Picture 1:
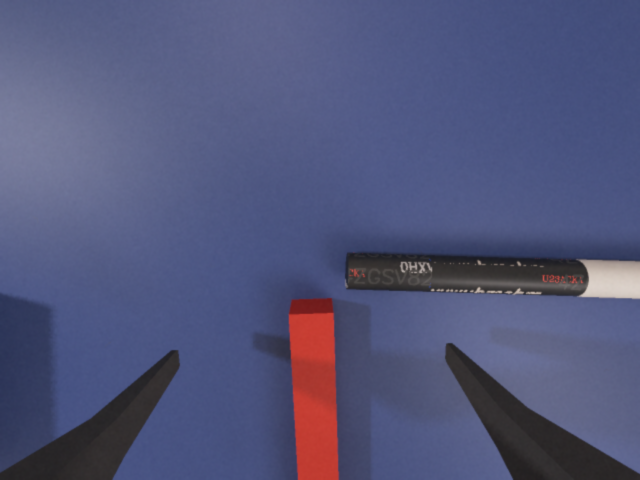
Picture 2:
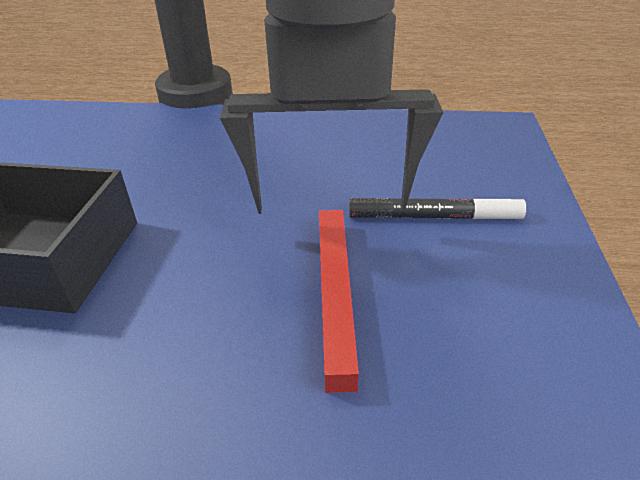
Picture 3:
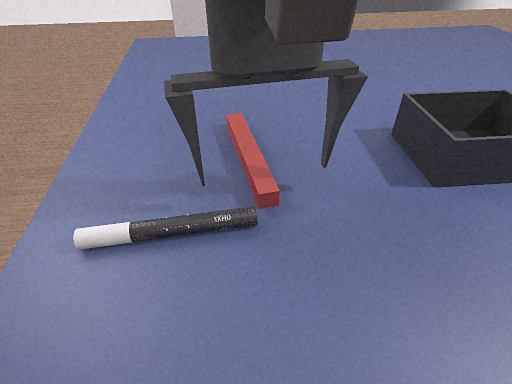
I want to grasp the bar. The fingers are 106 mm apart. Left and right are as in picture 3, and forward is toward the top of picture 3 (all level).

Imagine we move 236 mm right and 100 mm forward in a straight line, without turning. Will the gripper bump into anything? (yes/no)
yes
